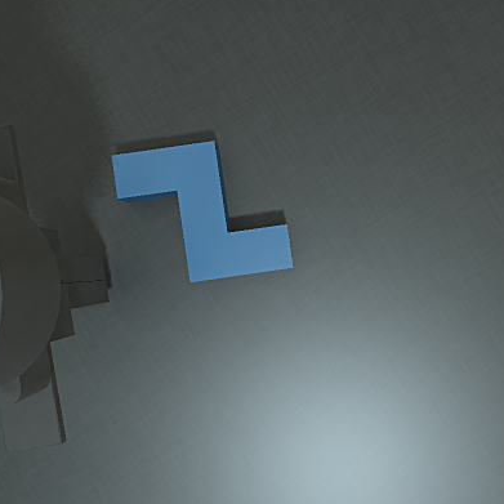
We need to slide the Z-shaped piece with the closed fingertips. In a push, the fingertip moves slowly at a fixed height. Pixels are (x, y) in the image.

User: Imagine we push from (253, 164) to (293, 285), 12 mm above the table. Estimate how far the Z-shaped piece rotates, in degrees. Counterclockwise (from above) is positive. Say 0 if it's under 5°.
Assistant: -31
